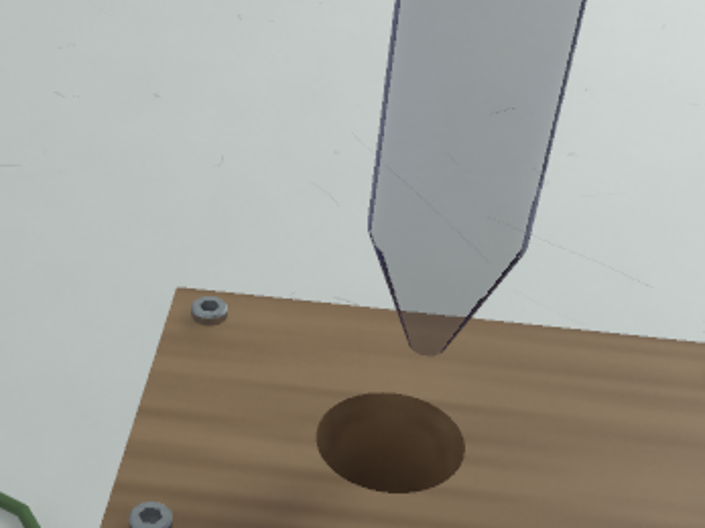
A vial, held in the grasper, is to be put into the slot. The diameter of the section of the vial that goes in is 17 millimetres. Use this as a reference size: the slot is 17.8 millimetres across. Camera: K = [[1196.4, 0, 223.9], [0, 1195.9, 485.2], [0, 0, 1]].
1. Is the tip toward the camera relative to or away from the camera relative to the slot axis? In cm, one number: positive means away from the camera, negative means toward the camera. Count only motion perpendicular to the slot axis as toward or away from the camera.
0.4

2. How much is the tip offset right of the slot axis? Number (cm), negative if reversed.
0.2

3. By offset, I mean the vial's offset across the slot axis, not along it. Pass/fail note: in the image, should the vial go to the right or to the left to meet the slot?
To the left
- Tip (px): [427, 344]
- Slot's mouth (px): [390, 440]
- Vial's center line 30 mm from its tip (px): [471, 100]
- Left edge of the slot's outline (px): [316, 429]
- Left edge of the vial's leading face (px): [408, 341]
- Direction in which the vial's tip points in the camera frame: [-0.02, 0.70, 0.71]
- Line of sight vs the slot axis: 48.0 degrees
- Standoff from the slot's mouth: 1.2 cm
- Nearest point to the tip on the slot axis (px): [402, 363]
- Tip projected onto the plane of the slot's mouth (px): [413, 421]
